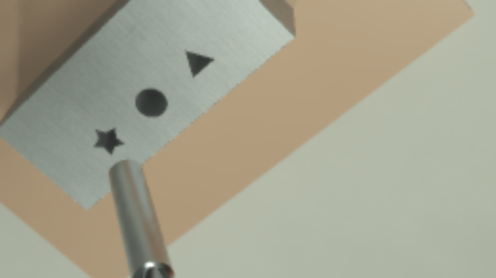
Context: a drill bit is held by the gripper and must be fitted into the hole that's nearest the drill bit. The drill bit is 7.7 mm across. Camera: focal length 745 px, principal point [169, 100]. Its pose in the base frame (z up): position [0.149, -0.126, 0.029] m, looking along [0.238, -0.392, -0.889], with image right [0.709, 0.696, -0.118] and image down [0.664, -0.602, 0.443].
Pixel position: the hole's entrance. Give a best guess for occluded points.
[151, 103]
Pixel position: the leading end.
[125, 172]
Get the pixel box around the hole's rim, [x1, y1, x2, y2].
[135, 88, 167, 117]
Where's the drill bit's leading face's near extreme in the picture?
[128, 160]
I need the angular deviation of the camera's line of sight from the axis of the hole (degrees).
28°
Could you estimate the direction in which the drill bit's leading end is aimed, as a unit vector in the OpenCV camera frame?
[-0.19, -0.47, 0.86]
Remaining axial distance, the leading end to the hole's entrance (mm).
38.8 mm
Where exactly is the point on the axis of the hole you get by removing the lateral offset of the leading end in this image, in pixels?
[126, 182]
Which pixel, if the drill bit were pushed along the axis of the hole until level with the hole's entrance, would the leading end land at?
[150, 94]
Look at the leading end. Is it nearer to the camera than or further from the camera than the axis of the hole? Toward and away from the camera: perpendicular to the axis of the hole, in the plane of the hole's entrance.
Nearer
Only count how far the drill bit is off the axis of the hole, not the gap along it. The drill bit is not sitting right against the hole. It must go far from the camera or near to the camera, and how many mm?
Far from the camera, by 2.3 mm.
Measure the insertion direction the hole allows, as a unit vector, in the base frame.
[0.00, 0.00, -1.00]
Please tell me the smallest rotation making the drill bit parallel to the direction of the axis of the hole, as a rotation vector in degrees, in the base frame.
[11, -14, 0]
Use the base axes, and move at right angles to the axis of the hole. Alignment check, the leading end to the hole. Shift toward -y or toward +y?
-y
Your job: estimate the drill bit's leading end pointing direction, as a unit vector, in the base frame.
[-0.24, -0.19, -0.95]
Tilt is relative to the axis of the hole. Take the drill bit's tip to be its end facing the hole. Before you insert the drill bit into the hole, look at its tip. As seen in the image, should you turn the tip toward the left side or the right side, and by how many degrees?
The right side, 18 degrees
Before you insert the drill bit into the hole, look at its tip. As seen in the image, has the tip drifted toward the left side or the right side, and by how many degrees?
The left side, 18 degrees
